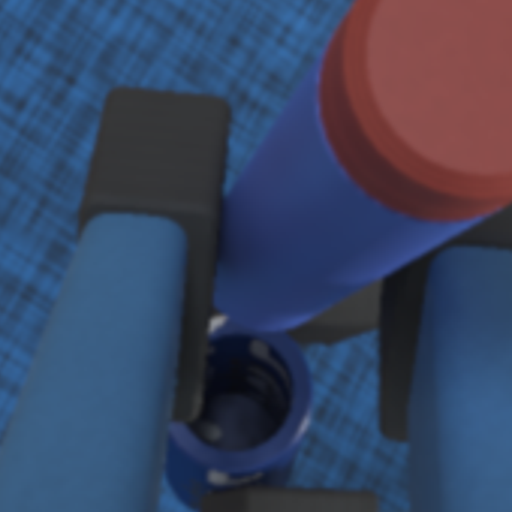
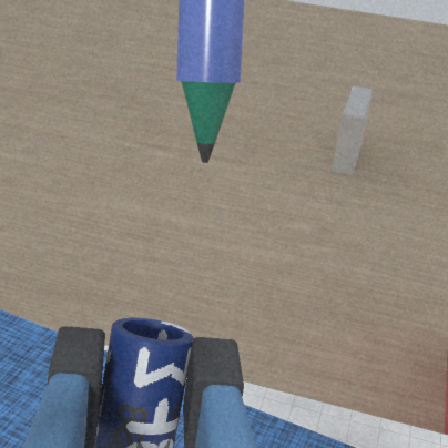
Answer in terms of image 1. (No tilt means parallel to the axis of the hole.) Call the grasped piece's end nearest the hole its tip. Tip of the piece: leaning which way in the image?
Left

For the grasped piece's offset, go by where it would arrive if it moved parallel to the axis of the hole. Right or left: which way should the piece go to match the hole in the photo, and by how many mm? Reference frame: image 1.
Left, 0.7 mm

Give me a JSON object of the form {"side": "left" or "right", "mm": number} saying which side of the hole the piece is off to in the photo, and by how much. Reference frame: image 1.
{"side": "right", "mm": 0.7}

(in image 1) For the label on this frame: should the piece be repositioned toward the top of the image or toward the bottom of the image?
Bottom

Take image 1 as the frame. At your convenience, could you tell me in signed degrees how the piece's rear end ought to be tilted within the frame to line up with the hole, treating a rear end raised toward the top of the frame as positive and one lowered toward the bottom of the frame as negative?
+8°
